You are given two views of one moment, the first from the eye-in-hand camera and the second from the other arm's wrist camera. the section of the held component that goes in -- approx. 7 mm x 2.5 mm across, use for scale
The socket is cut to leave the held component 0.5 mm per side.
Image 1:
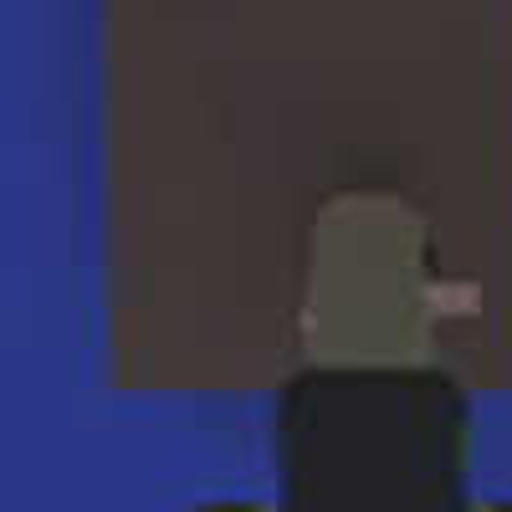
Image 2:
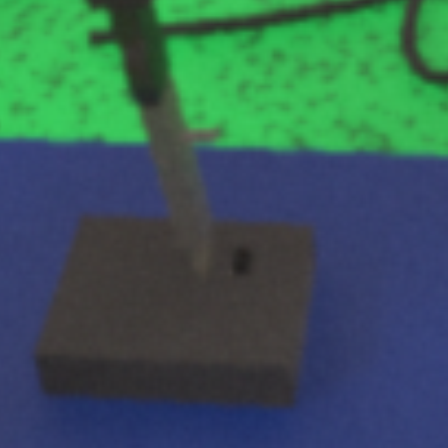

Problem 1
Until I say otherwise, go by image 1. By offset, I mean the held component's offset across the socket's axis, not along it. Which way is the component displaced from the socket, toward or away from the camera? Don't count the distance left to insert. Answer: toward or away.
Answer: toward

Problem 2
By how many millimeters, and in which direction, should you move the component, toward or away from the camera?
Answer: 6.7 mm away from the camera

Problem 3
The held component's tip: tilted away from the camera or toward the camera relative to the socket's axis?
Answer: away

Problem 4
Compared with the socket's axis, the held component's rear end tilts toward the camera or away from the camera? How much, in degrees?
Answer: toward, 8.1°

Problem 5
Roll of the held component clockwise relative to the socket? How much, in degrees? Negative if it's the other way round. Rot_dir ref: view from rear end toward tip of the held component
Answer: 0.0
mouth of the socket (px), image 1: (397, 266)
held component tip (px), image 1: (369, 205)
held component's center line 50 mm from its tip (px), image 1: (372, 443)
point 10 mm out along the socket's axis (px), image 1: (397, 321)
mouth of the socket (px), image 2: (242, 261)
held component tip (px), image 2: (206, 265)
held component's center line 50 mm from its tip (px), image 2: (143, 51)
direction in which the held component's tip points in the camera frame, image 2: [0.15, 0.75, 0.64]
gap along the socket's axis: 0.9 mm
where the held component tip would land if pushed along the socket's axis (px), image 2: (206, 269)
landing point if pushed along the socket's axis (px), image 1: (369, 201)

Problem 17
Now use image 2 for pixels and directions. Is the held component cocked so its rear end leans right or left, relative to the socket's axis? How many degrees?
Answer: left, 7.7°

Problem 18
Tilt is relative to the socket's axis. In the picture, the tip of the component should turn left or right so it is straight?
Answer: left
